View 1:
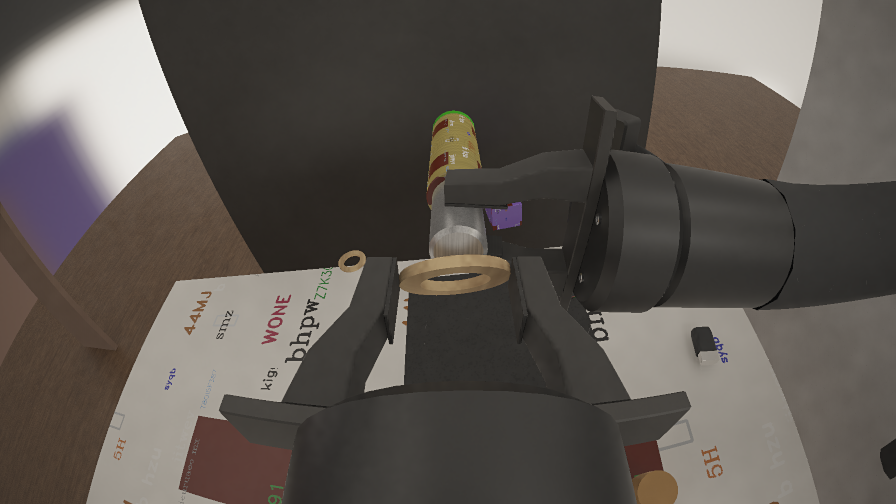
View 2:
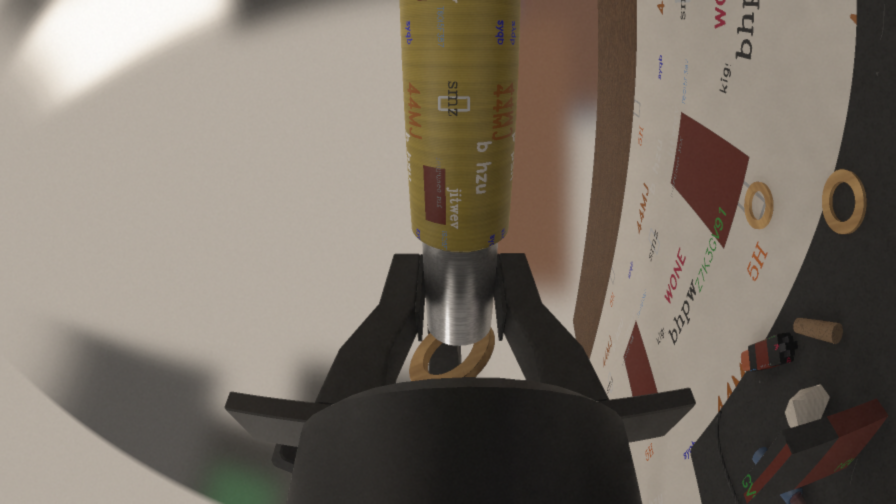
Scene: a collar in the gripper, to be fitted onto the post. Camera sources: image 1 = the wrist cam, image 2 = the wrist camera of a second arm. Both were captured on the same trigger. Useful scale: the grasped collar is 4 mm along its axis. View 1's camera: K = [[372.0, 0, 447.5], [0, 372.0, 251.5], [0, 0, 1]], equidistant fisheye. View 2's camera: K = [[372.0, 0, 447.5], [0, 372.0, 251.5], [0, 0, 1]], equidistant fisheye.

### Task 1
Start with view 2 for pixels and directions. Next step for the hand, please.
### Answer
Swing the collar's tail end 32 degrees left and 6 degrees farther from the camera, pivoting on its leading end. Move the collar 4.8 mm right and 2.0 mm closer to the camera. Then slide it straight on.
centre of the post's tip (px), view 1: (458, 252)
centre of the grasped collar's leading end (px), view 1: (454, 272)
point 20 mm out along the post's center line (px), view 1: (459, 285)
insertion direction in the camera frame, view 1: [0.00, -0.63, 0.78]
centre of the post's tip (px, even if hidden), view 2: (459, 325)
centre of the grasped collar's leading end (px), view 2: (447, 350)
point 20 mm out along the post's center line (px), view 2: (458, 357)
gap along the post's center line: 17.6 mm
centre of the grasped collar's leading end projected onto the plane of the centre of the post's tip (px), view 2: (447, 321)
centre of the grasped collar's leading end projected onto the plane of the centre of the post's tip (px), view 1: (453, 243)
